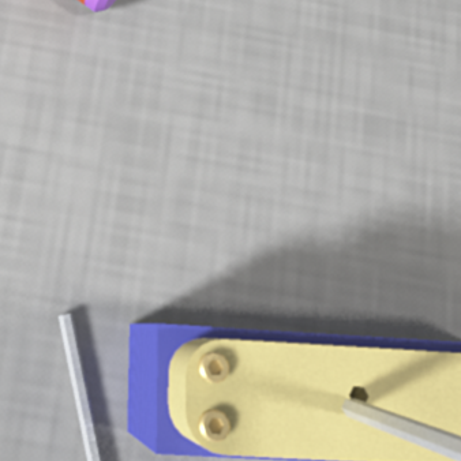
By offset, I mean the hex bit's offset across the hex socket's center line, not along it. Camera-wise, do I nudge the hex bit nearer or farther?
farther
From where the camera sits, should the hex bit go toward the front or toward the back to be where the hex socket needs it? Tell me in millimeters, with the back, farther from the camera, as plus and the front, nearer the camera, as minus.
+2.4 mm
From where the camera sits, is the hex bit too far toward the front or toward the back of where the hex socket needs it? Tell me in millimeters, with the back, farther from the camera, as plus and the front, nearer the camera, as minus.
-2.4 mm
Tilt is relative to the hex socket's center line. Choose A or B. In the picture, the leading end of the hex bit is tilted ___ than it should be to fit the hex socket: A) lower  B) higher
B
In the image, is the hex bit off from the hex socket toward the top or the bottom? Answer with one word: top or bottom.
bottom
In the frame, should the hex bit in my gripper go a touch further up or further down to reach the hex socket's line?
up
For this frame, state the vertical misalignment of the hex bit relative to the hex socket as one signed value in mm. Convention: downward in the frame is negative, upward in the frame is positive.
-2.5 mm
